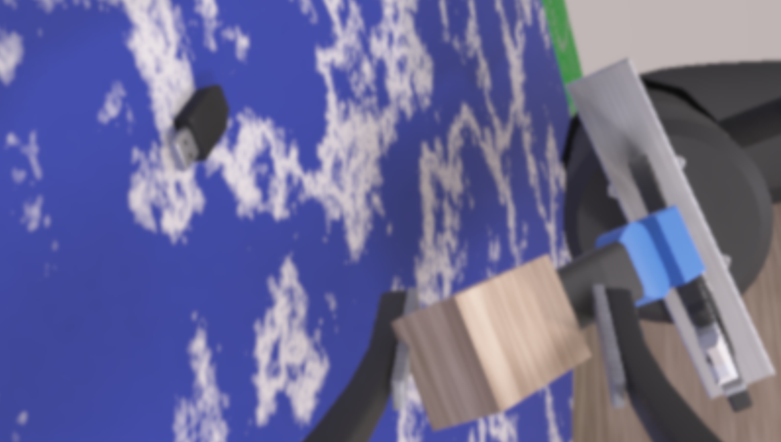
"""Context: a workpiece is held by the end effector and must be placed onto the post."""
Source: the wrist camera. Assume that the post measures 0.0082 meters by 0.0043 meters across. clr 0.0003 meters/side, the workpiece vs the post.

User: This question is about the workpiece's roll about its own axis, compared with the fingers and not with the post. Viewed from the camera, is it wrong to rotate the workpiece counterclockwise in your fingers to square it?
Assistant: Yes
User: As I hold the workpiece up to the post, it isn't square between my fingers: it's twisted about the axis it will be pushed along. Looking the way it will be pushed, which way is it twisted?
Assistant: Counterclockwise
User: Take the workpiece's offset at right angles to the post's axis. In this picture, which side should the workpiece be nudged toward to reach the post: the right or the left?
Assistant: It should be nudged toward the right.
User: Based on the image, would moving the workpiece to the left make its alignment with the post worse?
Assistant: Yes
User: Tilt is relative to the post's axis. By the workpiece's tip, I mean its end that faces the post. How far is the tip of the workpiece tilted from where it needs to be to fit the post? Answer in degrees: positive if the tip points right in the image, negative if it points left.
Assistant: +31°
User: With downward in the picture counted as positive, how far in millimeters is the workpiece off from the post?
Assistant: -22.9 mm
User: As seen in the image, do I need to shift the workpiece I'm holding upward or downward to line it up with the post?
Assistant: downward
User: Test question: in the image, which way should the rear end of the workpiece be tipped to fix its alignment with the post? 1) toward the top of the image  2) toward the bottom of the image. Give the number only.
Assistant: 1
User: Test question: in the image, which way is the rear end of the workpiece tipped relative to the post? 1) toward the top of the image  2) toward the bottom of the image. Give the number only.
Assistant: 2
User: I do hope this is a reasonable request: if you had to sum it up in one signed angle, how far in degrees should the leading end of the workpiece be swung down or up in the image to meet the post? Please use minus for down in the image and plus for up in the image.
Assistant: -9°
